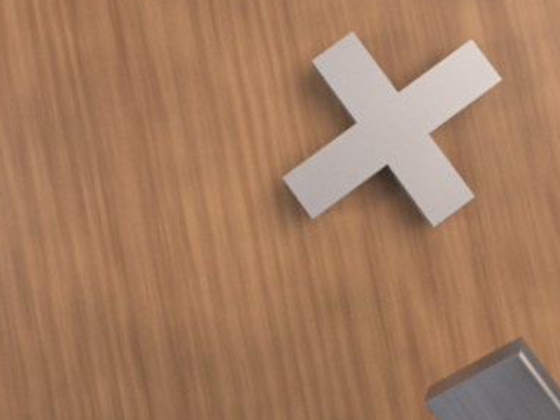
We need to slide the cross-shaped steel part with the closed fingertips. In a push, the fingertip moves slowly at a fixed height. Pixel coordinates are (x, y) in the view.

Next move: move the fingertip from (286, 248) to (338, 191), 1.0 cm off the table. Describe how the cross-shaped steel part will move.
It slides along with almost no turn.
